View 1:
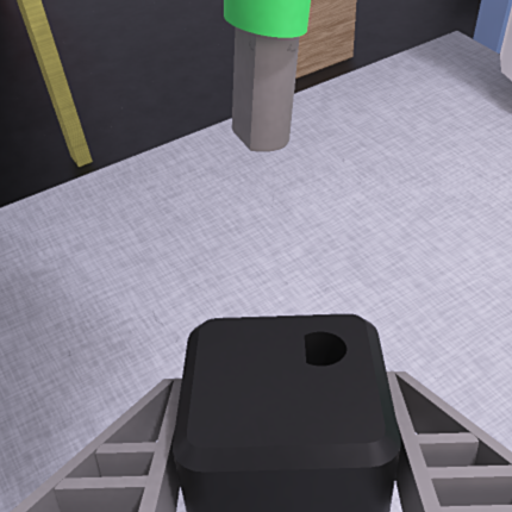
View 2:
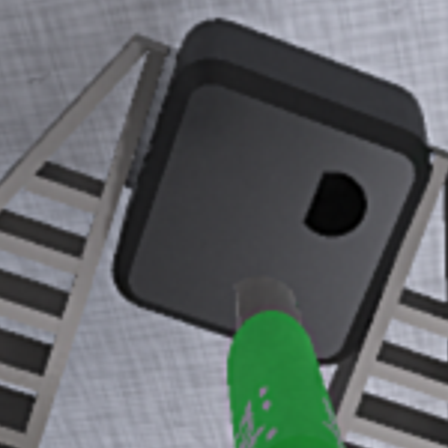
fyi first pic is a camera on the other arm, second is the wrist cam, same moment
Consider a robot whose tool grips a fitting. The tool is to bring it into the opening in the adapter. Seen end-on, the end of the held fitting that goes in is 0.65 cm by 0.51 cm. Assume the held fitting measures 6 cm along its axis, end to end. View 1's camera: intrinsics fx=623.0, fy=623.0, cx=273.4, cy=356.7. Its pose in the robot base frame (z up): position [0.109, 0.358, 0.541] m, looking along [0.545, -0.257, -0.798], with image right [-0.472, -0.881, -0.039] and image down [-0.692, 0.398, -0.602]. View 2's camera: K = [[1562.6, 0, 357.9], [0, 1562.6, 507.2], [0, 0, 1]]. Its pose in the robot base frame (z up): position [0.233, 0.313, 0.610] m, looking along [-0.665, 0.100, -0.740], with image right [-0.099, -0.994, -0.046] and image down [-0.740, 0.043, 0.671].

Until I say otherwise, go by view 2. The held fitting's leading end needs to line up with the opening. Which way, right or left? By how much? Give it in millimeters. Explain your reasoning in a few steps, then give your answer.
Leading end at (258, 310), opening at (332, 204)
Gap along the axis ≈ 29.0 mm
Pushed straight in, it lands at (265, 184)
Its miss has a component of 67.1 px left
Scale that way ≈ 10.1 px/mm
Offset = 67.1 / 10.1 = 6.6 mm
So: right, 6.6 mm
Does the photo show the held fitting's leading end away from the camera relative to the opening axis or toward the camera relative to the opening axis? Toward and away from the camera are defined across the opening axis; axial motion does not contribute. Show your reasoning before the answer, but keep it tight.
View 2: leading end at (258, 310), opening at (332, 204)
View 1: leading end at (257, 139), opening at (320, 348)
Let g be the gap along the axis, d the offset away from view 2's camera, and s the offset to the right in view 2
s ≈ -6.6 mm
In view 2 it looks 8.4 mm out along the axis: 0.37 g + 0.93 d + 0.05 s = 8.4
In view 1 it looks 21.1 mm out along the axis: 0.75 g - 0.6 d + 0.28 s = 21.1
Solving: g = 28.9 mm, d = -2.1 mm
So: toward
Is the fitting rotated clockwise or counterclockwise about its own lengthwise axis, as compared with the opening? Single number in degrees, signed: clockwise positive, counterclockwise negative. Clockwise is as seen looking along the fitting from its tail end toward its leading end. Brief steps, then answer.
Across its leading end, its midline runs from (227, 312) to (289, 308)
Matched to the opening, that would run from (229, 302) to (287, 319)
So it's rolled about 22° counterclockwise
So: -22
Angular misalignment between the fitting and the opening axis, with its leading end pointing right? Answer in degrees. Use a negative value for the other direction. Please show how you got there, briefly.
Leading end at (258, 310)
20 mm back along its center line: (284, 431)
If it were straight, that would be at (252, 429)
The difference has a component of 32.1 px right
At about 13.85 px/mm, that's 32.1 / 13.85 = 2.3 mm
Its tail end leans asin(2.3 / 20) = 7° that way, so its leading end points left
So: -7
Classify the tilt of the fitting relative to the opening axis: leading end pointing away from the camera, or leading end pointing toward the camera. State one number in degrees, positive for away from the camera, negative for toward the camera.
-1
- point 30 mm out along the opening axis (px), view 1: (325, 125)
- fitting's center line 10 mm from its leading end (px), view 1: (264, 32)
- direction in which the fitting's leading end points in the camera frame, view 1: [-0.08, 0.76, 0.65]
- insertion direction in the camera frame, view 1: [0.03, 0.74, 0.67]
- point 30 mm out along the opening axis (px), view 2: (338, 338)
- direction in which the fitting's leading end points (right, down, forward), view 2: [-0.15, -0.54, 0.83]
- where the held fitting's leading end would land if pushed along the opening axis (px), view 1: (268, 352)
